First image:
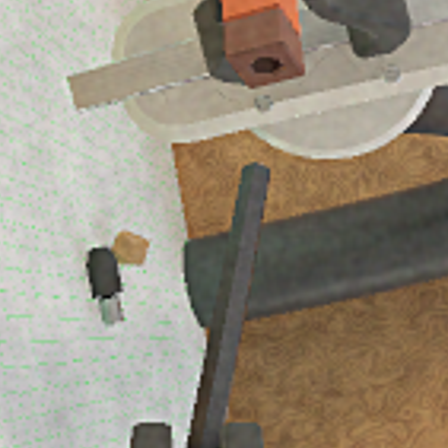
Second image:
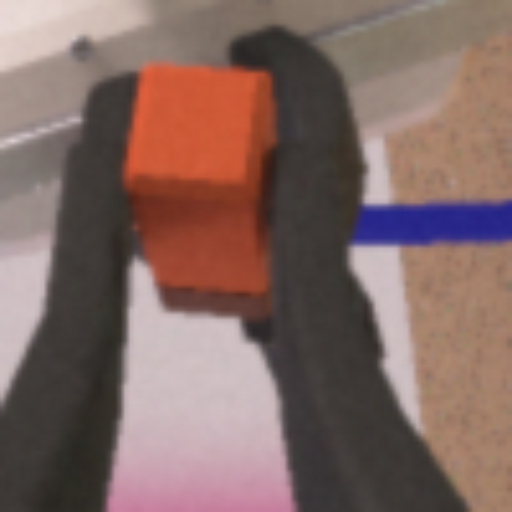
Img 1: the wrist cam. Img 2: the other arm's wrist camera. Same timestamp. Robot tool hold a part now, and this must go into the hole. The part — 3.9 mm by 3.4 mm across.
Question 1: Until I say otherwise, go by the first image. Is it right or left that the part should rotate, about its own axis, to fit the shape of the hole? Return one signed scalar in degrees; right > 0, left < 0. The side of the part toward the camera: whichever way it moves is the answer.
-18.5
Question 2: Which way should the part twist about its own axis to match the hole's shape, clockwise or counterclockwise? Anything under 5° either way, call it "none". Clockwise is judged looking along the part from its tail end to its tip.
counterclockwise
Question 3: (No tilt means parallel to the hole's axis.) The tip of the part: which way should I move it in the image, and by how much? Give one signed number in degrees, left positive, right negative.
11.0°
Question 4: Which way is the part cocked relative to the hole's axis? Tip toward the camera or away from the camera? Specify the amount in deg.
away, 12.5°
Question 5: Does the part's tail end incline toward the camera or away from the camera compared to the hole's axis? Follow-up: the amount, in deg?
toward, 12.5°
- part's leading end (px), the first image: x=256, y=170
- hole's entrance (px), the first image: x=266, y=67
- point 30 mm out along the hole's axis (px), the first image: x=282, y=279
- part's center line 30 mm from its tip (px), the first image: x=215, y=385
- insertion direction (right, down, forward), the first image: [-0.02, -0.96, 0.26]
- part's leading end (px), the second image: x=259, y=325
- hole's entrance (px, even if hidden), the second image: x=221, y=262
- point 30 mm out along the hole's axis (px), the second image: x=241, y=370
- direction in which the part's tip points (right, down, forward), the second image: [-0.22, -0.26, -0.94]
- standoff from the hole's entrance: 0.0150 m
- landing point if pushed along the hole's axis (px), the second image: x=252, y=264
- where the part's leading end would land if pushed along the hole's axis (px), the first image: x=249, y=71
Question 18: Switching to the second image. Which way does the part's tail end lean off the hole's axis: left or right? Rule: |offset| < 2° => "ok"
right
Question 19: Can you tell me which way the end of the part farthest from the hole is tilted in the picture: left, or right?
Right
